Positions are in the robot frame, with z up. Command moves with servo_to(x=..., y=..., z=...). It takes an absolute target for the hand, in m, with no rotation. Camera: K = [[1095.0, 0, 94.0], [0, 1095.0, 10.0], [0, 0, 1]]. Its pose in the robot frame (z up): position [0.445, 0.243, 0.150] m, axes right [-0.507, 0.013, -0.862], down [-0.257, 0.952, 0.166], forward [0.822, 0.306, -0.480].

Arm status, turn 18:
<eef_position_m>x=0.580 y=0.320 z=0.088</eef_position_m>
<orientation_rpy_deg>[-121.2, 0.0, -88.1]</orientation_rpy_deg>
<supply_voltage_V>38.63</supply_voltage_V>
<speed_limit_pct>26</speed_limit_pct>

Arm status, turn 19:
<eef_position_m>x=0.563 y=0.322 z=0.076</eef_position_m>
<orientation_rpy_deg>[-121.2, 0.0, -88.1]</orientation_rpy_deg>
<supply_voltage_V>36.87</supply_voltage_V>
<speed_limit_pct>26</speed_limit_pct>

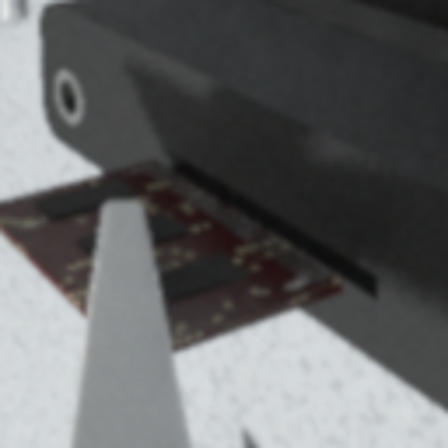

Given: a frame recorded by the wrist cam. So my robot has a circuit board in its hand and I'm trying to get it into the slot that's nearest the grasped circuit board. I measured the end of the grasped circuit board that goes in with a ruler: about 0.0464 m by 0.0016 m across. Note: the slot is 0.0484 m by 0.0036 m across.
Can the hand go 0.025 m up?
servo_to(x=0.563, y=0.322, z=0.101)
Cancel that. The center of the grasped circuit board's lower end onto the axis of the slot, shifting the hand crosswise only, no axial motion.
servo_to(x=0.562, y=0.322, z=0.076)
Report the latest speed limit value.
26%
